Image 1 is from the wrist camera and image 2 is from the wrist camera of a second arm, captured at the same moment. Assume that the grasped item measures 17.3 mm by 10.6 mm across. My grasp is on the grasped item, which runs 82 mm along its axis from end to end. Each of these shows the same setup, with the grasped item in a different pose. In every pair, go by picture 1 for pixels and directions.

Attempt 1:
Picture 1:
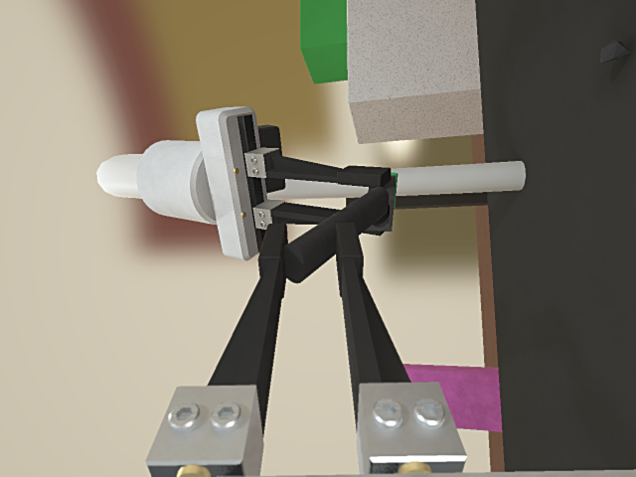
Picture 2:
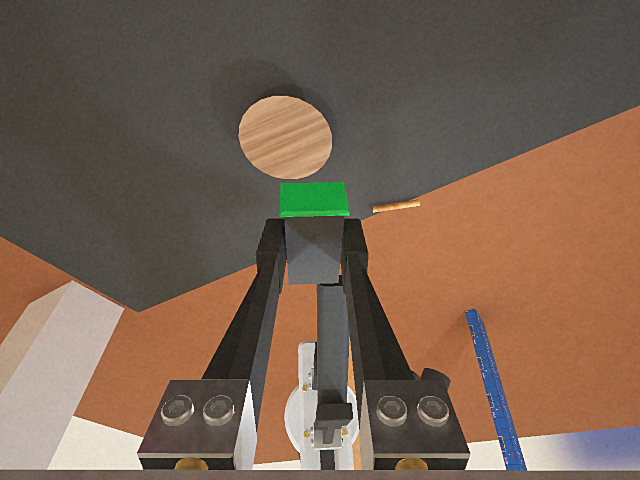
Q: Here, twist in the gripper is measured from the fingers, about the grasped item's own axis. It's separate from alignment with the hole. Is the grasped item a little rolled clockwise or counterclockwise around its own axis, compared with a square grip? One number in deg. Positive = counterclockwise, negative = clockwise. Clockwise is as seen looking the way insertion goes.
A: 0

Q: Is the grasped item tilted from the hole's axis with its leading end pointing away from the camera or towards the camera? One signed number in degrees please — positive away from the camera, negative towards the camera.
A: -1

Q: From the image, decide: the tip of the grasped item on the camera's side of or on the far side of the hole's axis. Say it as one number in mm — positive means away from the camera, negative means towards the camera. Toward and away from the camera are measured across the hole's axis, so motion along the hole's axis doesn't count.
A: -10.6
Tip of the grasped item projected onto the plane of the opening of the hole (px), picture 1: (380, 196)

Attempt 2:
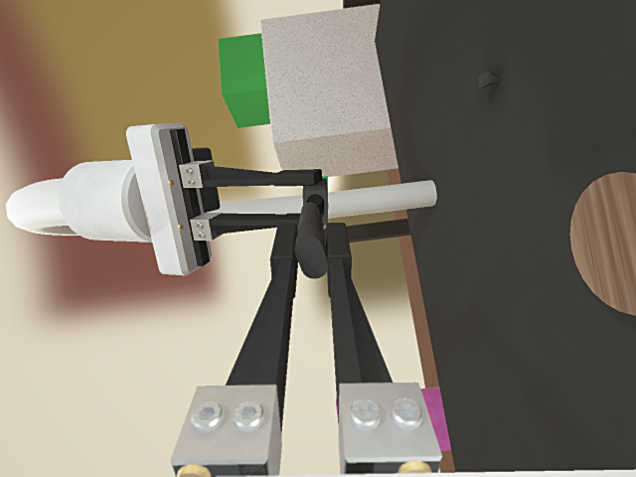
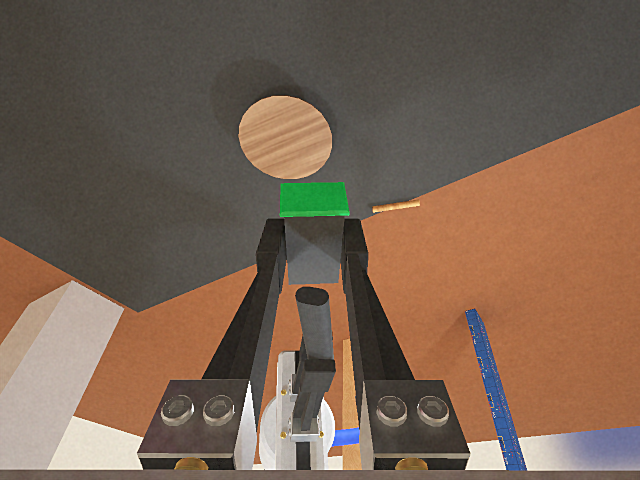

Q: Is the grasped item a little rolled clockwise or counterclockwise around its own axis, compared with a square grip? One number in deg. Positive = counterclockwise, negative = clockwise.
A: 18

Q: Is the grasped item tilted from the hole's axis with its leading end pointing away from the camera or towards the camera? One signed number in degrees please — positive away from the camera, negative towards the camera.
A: 5

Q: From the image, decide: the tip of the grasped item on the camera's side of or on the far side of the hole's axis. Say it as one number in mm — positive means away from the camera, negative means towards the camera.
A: 0.5
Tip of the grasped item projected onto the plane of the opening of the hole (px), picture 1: (312, 208)

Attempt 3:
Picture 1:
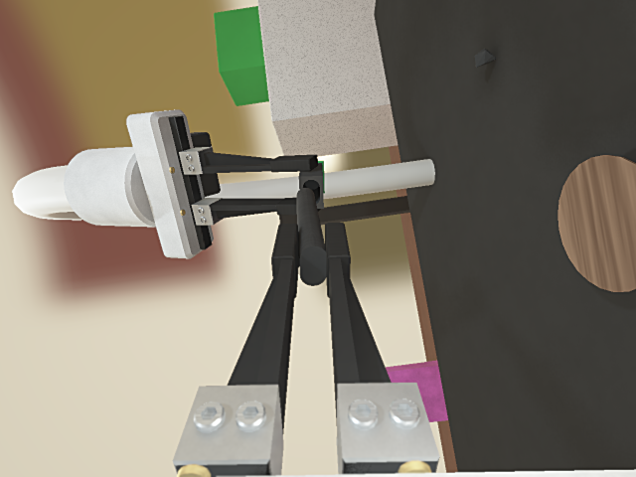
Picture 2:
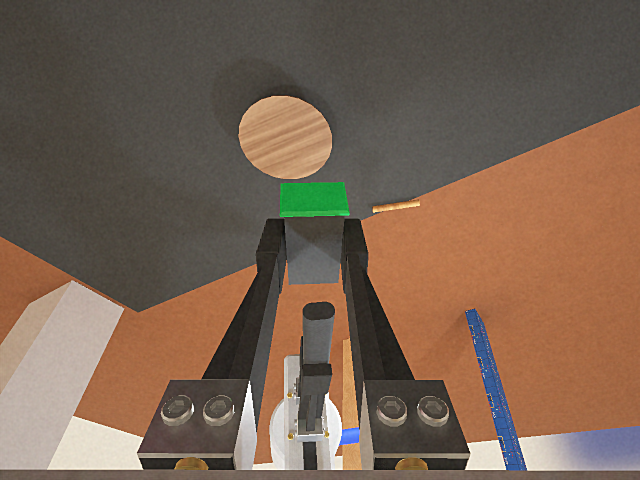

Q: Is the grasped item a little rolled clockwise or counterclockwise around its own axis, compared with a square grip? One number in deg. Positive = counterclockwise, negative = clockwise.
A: -2

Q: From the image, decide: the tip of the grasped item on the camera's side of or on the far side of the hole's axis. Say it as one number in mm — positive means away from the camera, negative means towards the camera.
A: -2.9
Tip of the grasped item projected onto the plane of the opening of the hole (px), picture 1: (306, 188)

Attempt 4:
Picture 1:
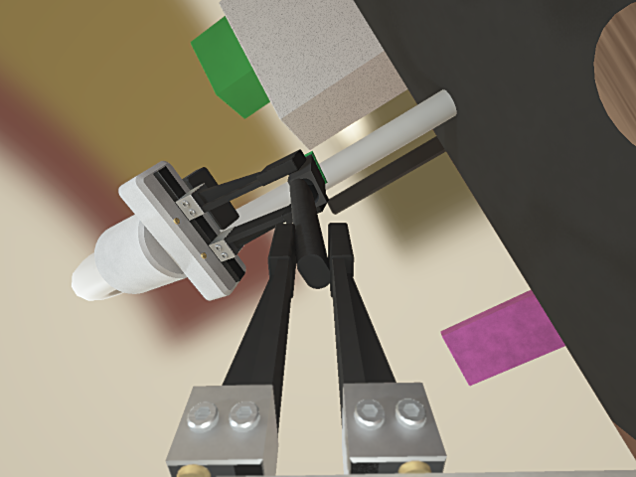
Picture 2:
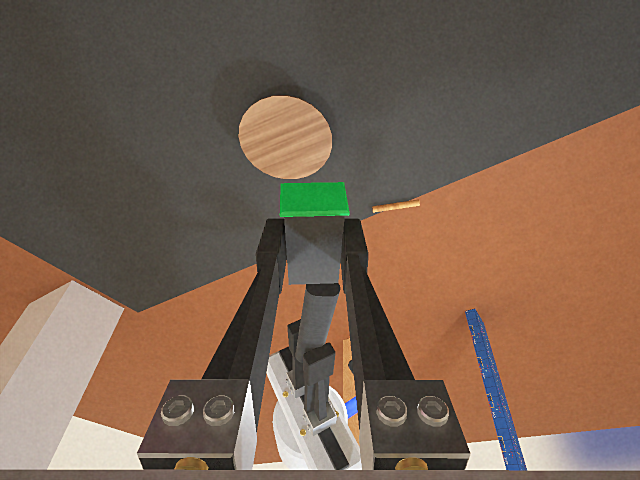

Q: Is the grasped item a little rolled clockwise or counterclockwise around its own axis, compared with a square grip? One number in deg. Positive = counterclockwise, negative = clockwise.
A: 26

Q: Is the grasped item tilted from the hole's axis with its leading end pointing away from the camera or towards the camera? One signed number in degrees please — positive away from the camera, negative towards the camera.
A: -3

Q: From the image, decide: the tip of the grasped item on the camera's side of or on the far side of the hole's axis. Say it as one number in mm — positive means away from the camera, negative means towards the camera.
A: -3.9
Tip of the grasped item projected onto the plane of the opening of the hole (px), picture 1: (302, 185)

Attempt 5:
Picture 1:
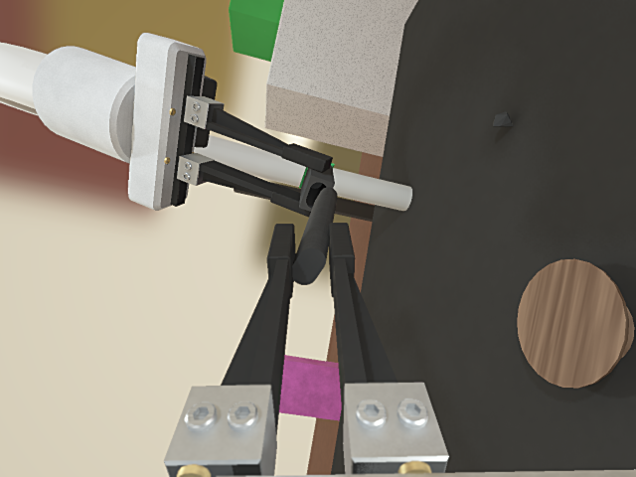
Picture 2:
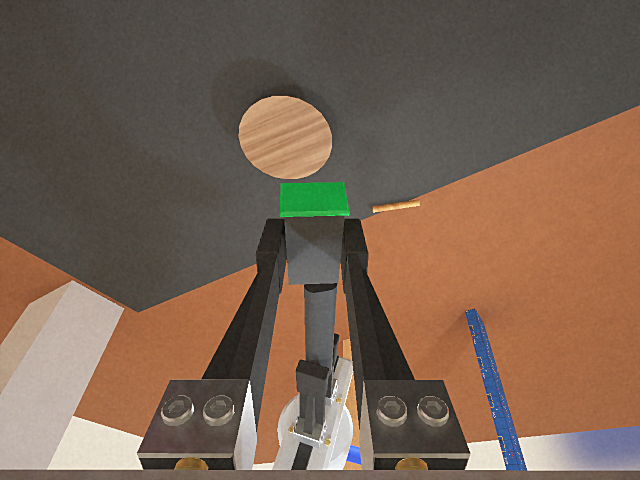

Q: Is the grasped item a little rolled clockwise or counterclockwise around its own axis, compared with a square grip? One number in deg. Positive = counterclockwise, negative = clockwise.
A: -31

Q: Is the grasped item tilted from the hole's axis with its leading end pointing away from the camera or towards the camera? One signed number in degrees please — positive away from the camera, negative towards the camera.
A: 3

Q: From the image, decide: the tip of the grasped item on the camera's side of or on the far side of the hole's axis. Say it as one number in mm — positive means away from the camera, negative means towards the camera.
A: -2.5
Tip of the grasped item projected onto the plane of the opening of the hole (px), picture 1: (324, 191)
